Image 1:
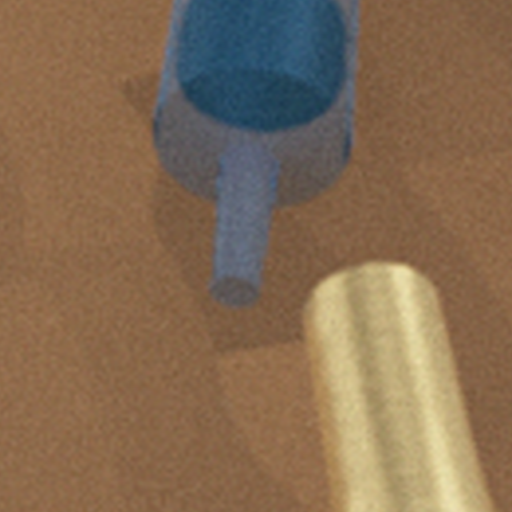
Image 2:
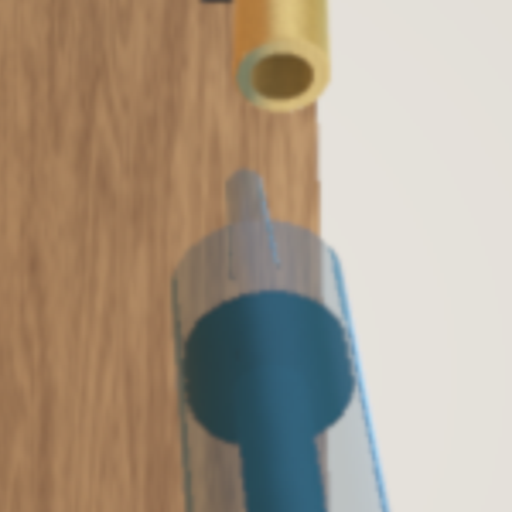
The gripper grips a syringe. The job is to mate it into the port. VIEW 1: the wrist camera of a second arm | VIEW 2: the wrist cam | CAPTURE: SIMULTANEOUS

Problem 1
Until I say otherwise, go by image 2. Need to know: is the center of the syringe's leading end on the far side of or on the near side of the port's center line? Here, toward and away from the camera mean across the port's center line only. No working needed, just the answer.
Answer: far side
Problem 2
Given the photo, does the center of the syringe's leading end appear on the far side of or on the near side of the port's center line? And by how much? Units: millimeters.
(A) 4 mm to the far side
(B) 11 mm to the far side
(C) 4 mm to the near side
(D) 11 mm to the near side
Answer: B
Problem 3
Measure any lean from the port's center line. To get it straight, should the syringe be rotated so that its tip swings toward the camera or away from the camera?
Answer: Toward the camera
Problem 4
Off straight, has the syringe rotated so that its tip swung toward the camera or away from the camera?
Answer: Away from the camera
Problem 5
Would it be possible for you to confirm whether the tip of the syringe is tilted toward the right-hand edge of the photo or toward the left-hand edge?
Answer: It is tilted toward the left-hand edge.
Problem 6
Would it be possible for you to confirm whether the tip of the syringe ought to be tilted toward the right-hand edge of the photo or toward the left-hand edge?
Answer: It ought to be tilted toward the right-hand edge.
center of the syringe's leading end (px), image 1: (235, 292)
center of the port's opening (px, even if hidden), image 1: (370, 308)
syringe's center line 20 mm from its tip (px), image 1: (251, 140)
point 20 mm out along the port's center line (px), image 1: (340, 159)
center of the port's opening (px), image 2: (282, 76)
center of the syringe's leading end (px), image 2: (243, 184)
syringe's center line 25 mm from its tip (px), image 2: (261, 319)
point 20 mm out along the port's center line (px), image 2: (284, 199)
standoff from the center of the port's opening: 7 mm
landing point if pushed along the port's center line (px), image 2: (243, 143)
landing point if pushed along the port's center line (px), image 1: (241, 347)
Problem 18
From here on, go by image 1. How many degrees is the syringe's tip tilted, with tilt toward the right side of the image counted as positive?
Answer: -10.0°
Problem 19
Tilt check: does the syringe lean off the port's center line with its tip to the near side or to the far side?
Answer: far side
